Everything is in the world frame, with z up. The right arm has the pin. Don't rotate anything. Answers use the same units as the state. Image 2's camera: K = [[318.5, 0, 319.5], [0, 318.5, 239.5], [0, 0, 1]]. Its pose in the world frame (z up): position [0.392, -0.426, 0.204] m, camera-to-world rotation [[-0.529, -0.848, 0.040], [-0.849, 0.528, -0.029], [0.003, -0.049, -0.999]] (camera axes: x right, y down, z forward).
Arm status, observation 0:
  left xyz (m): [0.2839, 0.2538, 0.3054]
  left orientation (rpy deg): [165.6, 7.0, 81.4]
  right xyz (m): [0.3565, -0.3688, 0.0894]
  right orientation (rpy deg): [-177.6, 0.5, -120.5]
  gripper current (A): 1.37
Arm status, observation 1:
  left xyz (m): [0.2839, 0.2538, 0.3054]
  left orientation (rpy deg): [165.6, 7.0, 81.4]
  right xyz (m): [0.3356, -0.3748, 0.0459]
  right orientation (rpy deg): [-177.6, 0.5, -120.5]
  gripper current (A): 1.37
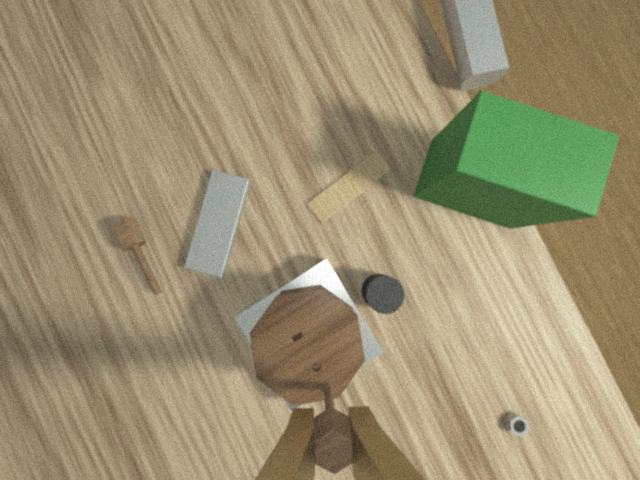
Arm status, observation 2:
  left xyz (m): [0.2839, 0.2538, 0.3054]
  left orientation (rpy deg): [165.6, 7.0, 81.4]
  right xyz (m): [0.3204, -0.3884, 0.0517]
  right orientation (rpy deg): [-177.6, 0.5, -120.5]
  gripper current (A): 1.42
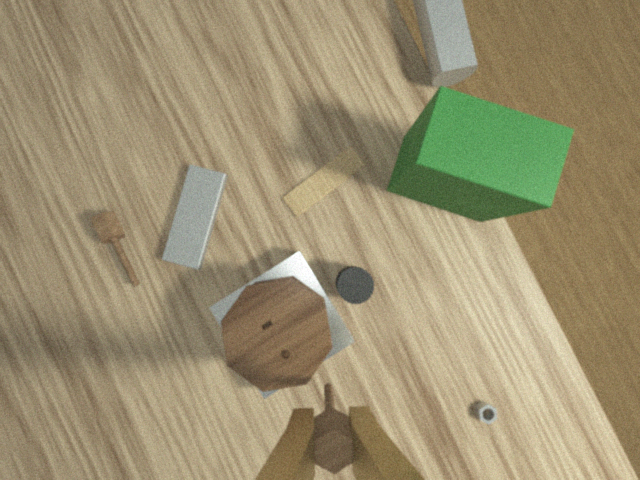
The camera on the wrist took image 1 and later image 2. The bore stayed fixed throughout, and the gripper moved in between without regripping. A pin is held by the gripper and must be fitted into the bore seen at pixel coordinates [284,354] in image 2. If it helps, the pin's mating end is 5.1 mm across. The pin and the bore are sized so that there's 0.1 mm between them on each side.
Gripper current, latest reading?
1.42 A
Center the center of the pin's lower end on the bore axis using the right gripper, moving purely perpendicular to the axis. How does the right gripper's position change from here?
[0.0286, 0.0136, 0.0000]
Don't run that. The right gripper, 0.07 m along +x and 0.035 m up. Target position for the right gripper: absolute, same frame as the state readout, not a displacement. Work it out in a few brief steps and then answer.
Now at [0.3204, -0.3884, 0.0517]
Move by [0.0700, 0.0000, 0.0350]
x: 0.3204 + 0.0700 = 0.3904
y: -0.3884 + 0.0000 = -0.3884
z: 0.0517 + 0.0350 = 0.0867
Final answer: [0.3904, -0.3884, 0.0867]
